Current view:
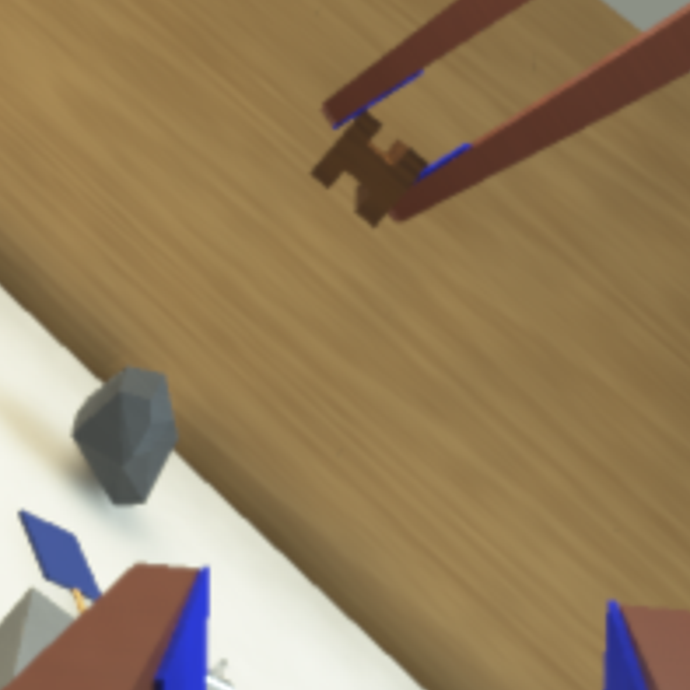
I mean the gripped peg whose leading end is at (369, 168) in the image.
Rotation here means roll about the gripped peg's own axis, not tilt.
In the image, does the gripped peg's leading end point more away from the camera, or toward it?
Toward
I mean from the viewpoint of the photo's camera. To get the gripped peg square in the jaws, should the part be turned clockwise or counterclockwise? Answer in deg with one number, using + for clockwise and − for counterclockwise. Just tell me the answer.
17
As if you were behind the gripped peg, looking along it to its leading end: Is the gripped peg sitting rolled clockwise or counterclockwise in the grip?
Clockwise
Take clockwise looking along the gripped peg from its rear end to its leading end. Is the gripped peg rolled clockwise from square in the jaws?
Yes
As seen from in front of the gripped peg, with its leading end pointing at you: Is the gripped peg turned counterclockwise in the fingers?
Yes
